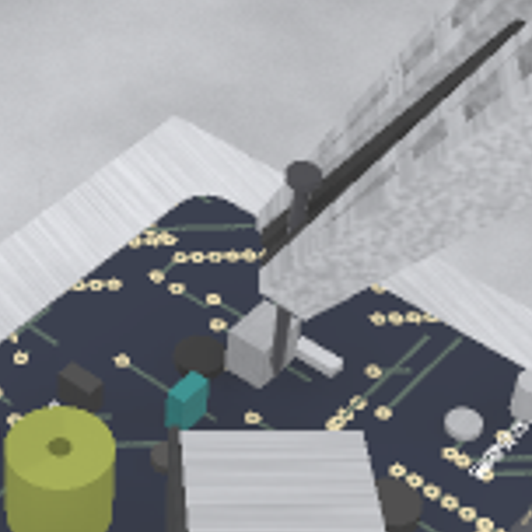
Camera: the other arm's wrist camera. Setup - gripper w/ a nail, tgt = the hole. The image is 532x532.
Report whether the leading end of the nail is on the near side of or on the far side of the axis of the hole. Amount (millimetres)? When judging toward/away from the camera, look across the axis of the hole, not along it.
14 mm to the far side

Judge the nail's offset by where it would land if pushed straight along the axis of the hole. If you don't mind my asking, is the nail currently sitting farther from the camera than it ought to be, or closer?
farther

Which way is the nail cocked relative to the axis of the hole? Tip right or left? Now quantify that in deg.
0.0°

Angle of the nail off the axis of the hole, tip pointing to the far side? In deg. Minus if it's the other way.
0.0

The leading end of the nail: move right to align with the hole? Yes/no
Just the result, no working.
No

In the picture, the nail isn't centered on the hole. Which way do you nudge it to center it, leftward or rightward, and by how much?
Leftward, 25 mm

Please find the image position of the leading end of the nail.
[275, 376]

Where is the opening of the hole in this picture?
[59, 447]

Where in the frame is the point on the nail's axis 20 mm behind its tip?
[292, 255]

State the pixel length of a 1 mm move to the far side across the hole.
6.5

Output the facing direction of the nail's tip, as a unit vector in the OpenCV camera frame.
[-0.02, 0.69, 0.73]

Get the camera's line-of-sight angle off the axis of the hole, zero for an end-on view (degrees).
41.0

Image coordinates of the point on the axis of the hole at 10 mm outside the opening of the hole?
[60, 389]

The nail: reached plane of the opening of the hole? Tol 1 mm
Yes

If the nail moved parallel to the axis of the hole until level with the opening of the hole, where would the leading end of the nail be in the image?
[275, 378]
